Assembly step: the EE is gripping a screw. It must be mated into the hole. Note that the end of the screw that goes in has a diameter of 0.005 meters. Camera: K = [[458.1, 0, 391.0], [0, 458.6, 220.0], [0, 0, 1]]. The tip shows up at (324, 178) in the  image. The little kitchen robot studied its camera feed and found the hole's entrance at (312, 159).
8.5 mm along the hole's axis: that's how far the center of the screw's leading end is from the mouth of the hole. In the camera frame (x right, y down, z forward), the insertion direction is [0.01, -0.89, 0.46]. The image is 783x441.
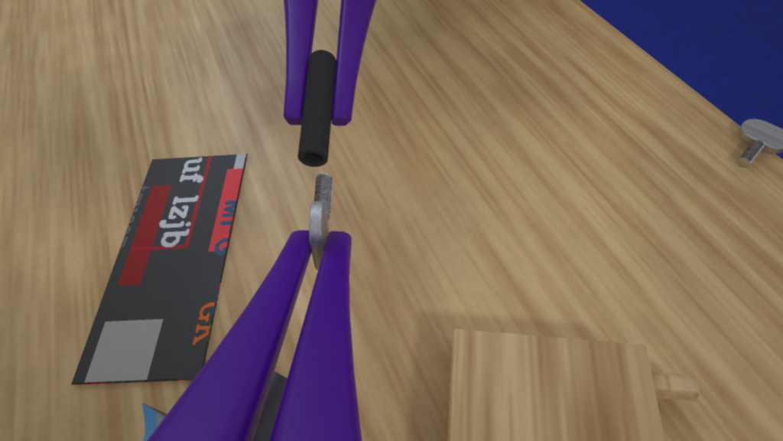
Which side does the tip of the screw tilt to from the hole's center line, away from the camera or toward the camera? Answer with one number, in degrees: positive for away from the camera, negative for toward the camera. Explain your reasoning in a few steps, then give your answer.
If it were straight, the screw would be seen about 58° from end-on
It's seen about 45° from end-on
Its rear end leans 58 - 45 = 13° toward the camera, so its tip points away from the camera
Answer: 13
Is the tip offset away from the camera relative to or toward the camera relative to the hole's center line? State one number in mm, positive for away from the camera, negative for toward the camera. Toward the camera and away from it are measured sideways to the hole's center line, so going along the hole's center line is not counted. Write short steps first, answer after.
Tip at (324, 178), hole at (312, 159)
Gap along the axis ≈ 8.5 mm
Pushed straight in, it lands at (326, 154)
Its miss has a component of 6.4 px toward the camera
Scale that way ≈ 1.88 px/mm
Offset = 6.4 / 1.88 = 3.4 mm
Answer: -3.4
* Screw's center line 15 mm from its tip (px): (321, 217)
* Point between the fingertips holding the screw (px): (321, 236)
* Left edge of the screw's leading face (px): (316, 177)
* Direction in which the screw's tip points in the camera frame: [-0.04, -0.77, 0.64]
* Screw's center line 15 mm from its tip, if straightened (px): (320, 224)
